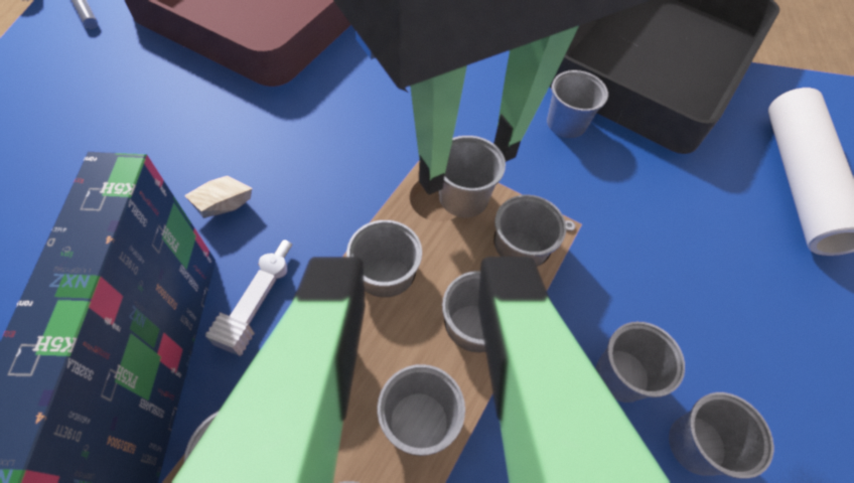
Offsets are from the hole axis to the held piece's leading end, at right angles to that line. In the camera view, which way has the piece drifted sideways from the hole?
To the right

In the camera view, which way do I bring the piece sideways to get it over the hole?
To the left

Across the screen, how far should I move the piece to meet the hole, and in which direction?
14 mm to the left

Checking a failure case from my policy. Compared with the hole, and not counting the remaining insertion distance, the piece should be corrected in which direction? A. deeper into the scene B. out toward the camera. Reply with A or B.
B

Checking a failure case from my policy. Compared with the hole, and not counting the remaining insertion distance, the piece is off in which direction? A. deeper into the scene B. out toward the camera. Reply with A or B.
A

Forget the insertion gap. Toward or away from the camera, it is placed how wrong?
Too far away from the camera
